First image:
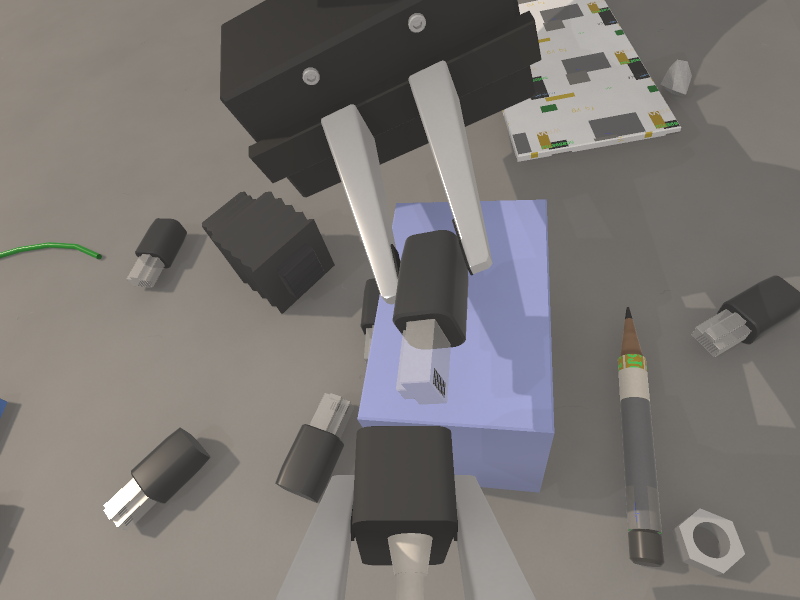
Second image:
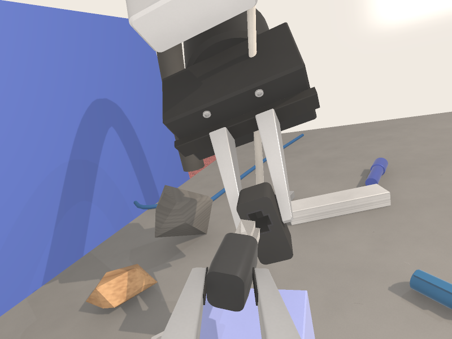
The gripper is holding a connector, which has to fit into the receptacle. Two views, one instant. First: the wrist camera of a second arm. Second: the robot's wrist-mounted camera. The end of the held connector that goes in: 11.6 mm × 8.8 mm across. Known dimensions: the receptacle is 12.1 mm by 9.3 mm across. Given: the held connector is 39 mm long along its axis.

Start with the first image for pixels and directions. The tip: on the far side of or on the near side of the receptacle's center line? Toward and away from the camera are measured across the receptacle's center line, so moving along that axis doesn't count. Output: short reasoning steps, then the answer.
The first image: tip at (423, 393), receptacle at (408, 451)
The second image: tip at (248, 230), receptacle at (258, 222)
Let g be the gap along the axis, d the offset away from the first image's camera, and s the offset to the right in the first image
s ≈ 3.5 mm
In the first image it looks 11.7 mm out along the axis: 0.93 g - 0.36 d + 0.01 s = 11.7
In the second image it looks 4.2 mm out along the axis: 0.54 g + 0.79 d + 0.3 s = 4.2
Solving: g = 11.1 mm, d = -3.6 mm
Answer: Near side

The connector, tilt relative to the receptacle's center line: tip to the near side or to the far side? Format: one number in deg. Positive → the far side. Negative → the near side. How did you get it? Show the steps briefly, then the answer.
Tip at (423, 393)
30 mm back along its center line: (434, 279)
If it were straight, that would be at (419, 284)
The difference has a component of 5.5 px to the near side
At about 2.58 px/mm, that's 5.5 / 2.58 = 2.1 mm
Its tail end leans asin(2.1 / 30) = 4° that way, so its tip points to the far side
Answer: 4

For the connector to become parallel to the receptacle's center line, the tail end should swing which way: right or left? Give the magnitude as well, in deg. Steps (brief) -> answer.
Tip at (423, 393)
30 mm back along its center line: (434, 279)
If it were straight, that would be at (419, 284)
The difference has a component of 14.4 px right
At about 4.07 px/mm, that's 14.4 / 4.07 = 3.5 mm
Its tail end leans asin(3.5 / 30) = 7° that way, so its tip points left
Answer: Left, 7°

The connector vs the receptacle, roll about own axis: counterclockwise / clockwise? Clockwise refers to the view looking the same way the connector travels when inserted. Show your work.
Across its tip, its midline runs from (404, 394) to (443, 392)
Matched to the receptacle, that would run from (403, 391) to (444, 396)
So it's rolled about 22° clockwise
Answer: Clockwise
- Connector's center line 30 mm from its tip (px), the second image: (231, 274)
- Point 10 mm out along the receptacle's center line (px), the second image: (258, 234)
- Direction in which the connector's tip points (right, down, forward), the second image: [0.27, -0.34, 0.90]
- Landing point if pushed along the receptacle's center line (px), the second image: (249, 218)
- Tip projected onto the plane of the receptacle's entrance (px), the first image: (425, 444)

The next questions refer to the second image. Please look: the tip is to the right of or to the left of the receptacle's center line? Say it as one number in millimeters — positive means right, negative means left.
-4.7
